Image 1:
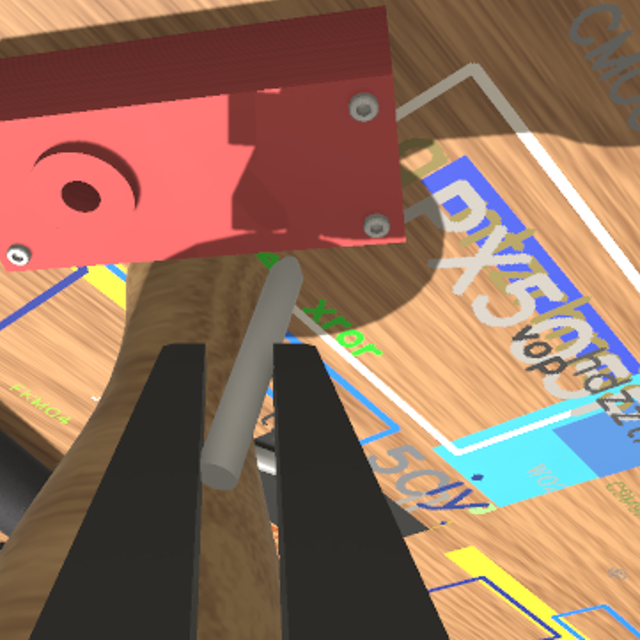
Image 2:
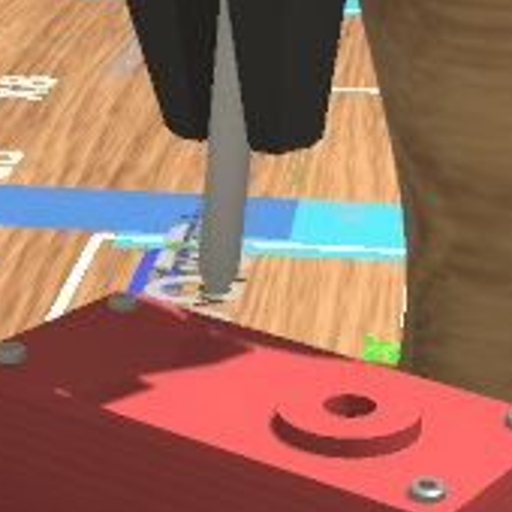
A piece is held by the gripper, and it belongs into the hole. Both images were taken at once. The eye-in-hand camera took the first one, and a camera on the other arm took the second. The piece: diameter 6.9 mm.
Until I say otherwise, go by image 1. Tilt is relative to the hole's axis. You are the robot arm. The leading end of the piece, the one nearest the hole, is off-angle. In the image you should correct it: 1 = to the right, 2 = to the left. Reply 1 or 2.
2
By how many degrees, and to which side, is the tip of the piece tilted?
10° to the right
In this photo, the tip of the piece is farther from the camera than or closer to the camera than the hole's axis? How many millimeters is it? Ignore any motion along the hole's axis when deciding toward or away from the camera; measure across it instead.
1.8 mm farther
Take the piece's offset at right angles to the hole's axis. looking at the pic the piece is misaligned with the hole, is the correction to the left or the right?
to the left
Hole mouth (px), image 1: [80, 196]
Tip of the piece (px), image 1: [291, 261]
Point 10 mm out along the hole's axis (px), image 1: [67, 229]
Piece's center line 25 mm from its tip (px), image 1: [258, 354]
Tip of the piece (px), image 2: [216, 291]
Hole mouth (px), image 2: [349, 405]
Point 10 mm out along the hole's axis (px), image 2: [350, 340]
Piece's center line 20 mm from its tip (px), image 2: [227, 174]
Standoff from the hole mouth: 2.4 mm
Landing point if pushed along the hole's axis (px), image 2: [216, 305]
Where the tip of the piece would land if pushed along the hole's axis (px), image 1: [291, 253]
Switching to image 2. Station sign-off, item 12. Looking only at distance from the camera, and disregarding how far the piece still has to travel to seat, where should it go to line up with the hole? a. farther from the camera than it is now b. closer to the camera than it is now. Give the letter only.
b
